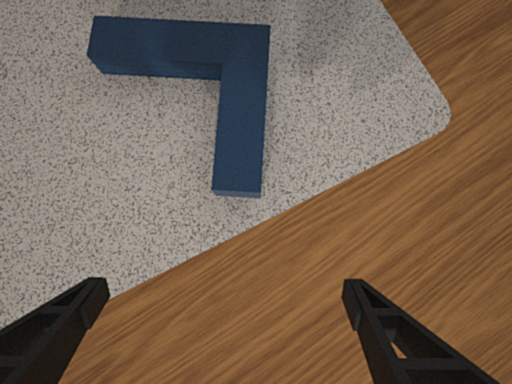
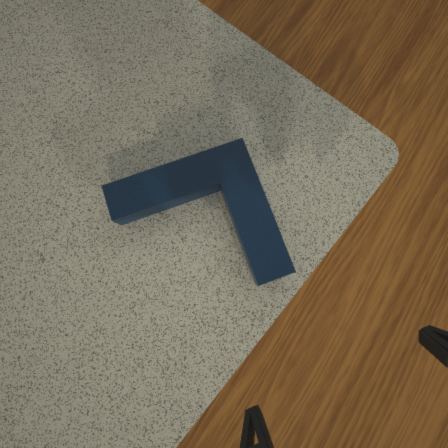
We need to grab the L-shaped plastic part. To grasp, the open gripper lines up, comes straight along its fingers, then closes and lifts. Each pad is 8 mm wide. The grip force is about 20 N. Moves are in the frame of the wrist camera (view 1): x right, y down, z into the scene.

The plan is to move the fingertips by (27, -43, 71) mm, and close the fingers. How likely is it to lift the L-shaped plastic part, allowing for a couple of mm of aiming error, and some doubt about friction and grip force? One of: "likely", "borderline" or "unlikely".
borderline
